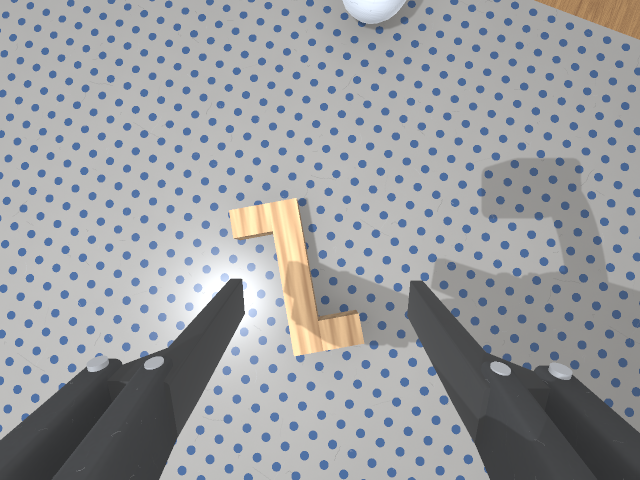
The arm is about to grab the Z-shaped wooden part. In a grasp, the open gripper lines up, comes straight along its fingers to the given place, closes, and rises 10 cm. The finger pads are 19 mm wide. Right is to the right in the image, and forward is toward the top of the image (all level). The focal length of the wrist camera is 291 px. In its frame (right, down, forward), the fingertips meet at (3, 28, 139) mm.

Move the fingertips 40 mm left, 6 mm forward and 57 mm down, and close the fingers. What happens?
It's held firmly, and lifts cleanly.

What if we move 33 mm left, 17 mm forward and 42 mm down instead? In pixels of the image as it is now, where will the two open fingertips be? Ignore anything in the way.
(211, 262) and (335, 263)

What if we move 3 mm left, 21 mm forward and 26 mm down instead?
(252, 255) and (389, 256)

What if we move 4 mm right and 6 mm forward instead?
(251, 285) and (416, 286)

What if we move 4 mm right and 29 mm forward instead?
(252, 236) and (415, 238)

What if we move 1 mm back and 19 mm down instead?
(252, 294) and (397, 296)

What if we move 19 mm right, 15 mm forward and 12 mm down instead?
(285, 266) and (437, 267)

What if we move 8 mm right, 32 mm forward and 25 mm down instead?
(270, 235) and (408, 236)
